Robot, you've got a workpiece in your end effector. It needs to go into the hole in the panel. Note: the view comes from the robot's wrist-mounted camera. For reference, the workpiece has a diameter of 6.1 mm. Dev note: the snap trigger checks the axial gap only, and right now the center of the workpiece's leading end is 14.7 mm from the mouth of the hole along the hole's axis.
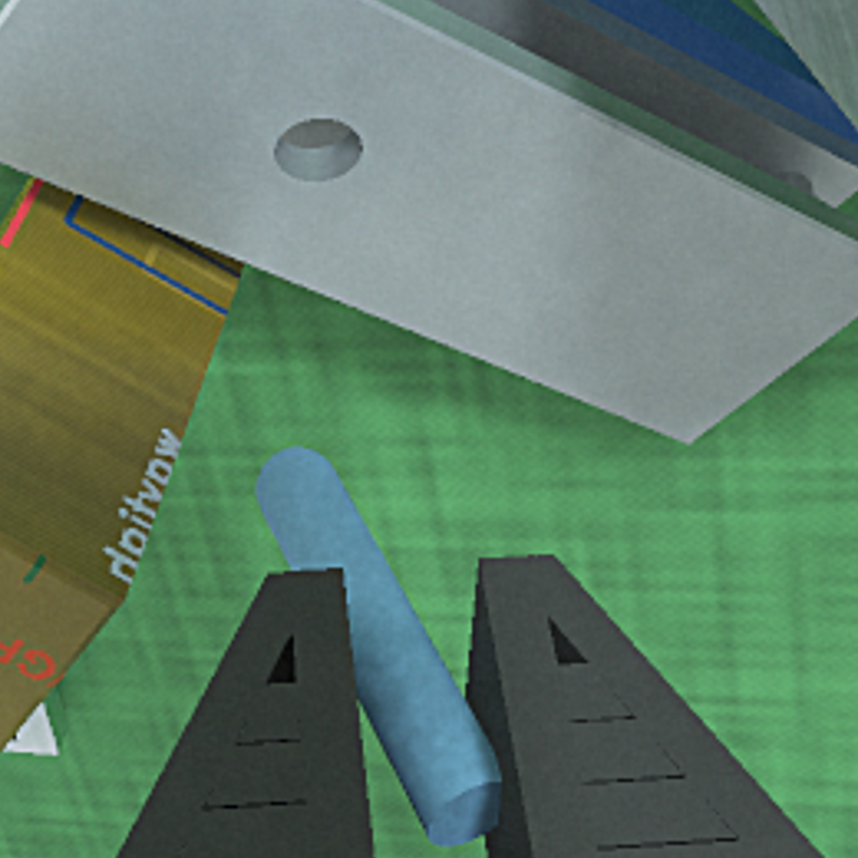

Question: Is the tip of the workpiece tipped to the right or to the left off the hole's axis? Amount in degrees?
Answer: 19° left
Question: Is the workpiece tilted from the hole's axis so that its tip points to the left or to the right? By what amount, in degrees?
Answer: 19° left
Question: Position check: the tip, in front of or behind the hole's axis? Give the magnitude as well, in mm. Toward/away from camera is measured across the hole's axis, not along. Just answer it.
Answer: 17.0 mm behind
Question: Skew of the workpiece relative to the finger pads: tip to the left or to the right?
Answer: Left
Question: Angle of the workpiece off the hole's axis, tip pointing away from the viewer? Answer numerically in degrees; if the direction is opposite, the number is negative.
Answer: 4
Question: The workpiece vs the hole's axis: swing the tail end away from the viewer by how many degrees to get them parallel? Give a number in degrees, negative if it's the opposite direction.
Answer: 4
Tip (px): [282, 460]
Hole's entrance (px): [318, 150]
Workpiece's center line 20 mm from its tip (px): [399, 679]
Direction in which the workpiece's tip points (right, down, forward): [-0.37, -0.56, 0.74]
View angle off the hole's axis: 45°
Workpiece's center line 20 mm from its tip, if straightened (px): [302, 715]
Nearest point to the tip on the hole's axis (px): [336, 304]
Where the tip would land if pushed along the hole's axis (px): [270, 308]
